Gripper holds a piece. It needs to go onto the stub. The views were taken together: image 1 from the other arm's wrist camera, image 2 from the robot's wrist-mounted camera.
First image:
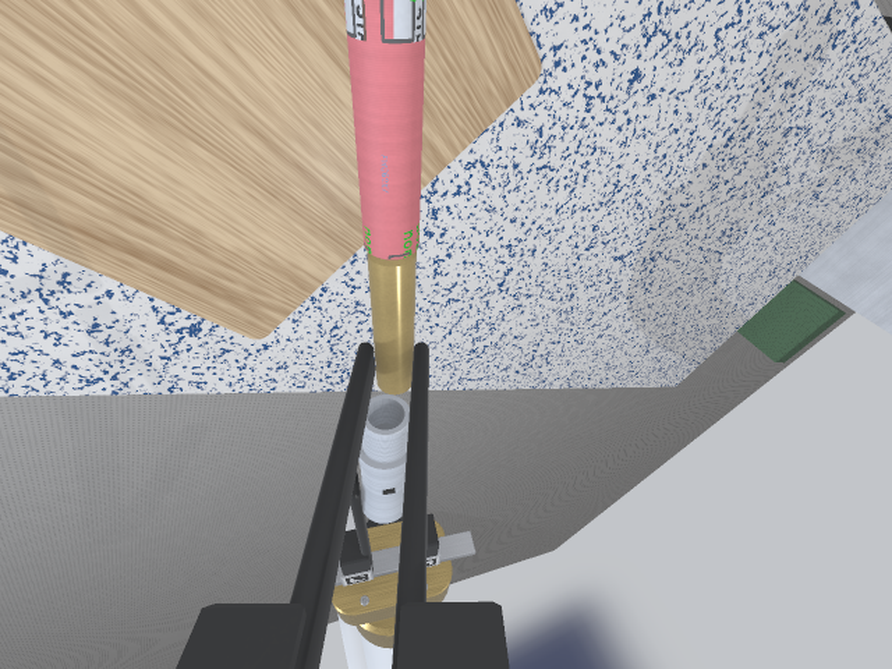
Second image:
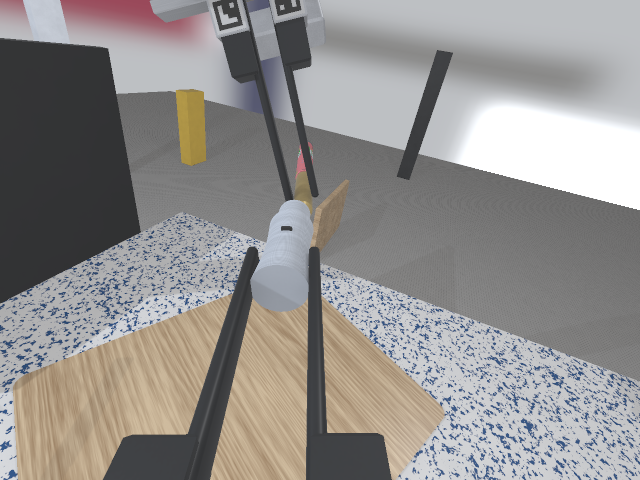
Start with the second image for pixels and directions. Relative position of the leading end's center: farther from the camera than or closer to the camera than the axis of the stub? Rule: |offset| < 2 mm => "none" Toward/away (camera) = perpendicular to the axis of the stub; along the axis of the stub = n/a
Closer
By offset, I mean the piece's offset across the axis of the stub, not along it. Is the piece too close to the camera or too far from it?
Too close
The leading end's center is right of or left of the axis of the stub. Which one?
Left
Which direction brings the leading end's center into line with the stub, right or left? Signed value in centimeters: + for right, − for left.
0.43
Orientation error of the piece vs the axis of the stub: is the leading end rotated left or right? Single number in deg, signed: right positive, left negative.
3
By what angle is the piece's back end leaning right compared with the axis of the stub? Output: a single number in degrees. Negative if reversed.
-3
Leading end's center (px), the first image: (385,413)
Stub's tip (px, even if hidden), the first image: (395,383)
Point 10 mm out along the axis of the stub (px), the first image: (395,401)
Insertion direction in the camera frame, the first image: [0.06, -0.70, -0.71]
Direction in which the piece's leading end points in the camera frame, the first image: [0.09, -0.73, -0.68]
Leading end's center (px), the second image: (294,214)
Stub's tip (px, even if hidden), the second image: (302,211)
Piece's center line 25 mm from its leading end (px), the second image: (290,237)
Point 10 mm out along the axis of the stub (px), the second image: (302,219)
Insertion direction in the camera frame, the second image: [-0.01, -0.53, 0.85]
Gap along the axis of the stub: 1.08 cm
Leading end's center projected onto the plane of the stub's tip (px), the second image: (295,205)
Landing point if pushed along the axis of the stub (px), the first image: (384,394)
